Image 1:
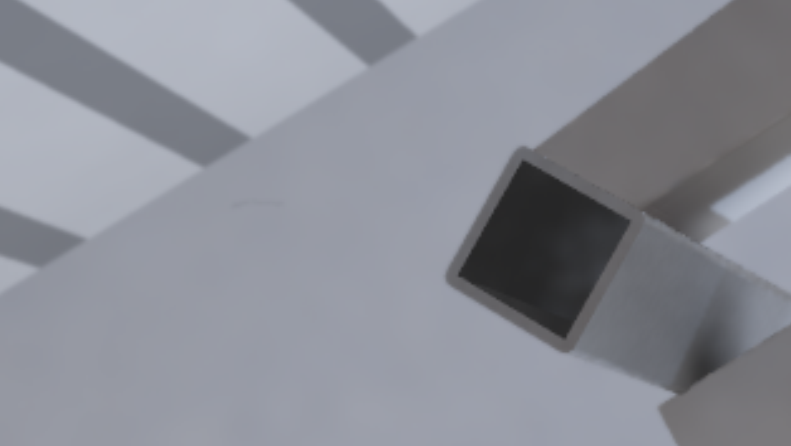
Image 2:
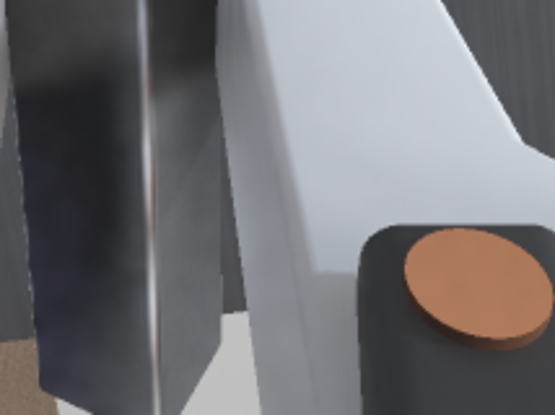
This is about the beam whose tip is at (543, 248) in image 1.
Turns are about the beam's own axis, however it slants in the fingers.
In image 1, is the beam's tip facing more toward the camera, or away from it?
Toward
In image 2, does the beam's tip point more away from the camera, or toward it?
Away
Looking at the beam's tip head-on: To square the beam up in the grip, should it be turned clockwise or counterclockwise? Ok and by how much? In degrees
Clockwise, 29 degrees
